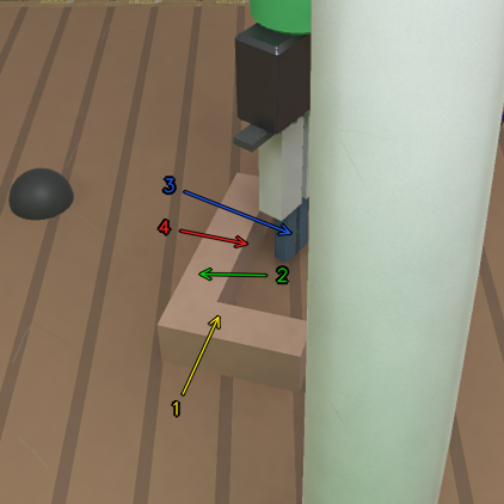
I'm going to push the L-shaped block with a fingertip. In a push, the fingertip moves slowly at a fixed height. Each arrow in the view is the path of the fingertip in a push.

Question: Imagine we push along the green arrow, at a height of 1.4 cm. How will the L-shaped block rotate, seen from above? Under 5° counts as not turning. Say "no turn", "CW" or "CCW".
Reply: CCW
